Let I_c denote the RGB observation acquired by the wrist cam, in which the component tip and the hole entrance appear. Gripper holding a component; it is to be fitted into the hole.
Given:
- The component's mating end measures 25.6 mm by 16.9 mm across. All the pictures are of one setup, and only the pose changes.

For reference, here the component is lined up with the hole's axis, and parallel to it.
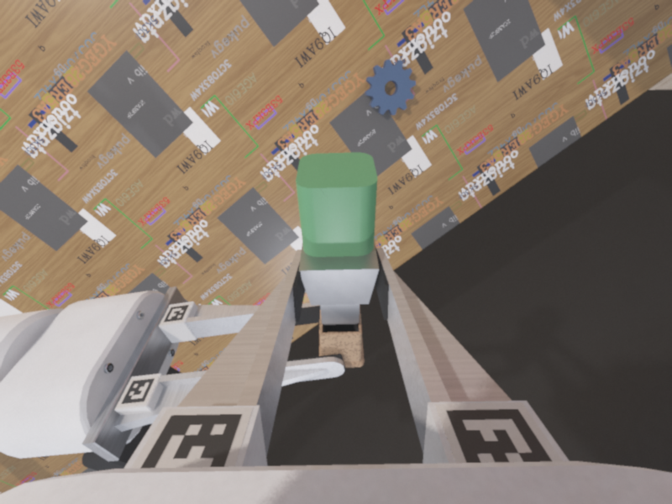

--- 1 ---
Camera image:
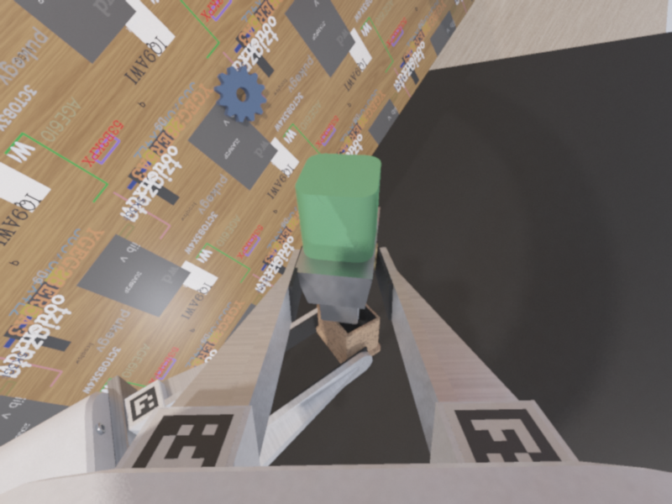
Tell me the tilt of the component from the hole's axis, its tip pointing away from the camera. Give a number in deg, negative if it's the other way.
4
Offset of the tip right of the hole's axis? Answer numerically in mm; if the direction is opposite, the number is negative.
-2.0
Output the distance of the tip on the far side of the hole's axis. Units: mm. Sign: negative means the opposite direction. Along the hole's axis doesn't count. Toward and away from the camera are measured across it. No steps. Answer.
0.6
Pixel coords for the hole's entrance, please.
(347, 308)
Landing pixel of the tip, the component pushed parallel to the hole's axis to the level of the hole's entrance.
(343, 307)
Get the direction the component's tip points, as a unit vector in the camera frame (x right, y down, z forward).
[0.03, 0.74, 0.67]

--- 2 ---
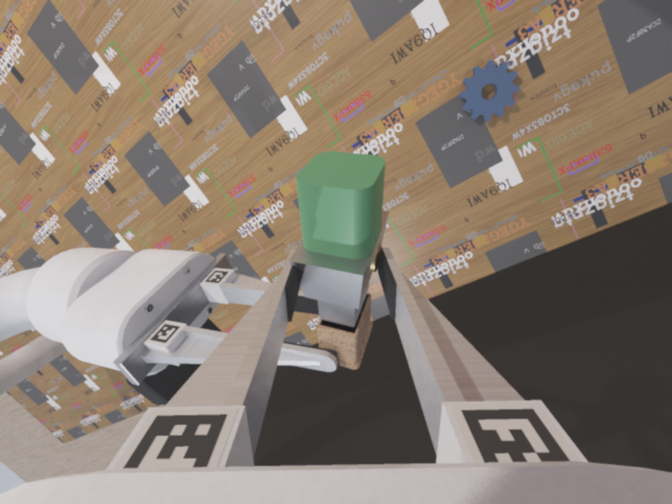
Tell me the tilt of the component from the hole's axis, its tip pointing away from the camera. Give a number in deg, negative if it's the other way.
0
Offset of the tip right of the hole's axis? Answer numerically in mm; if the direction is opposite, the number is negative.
0.0
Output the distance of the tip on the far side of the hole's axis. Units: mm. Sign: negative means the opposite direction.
0.0
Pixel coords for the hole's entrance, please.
(345, 308)
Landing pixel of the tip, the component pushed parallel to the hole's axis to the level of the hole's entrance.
(345, 308)
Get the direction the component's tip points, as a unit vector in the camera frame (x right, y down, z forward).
[0.03, 0.79, 0.61]
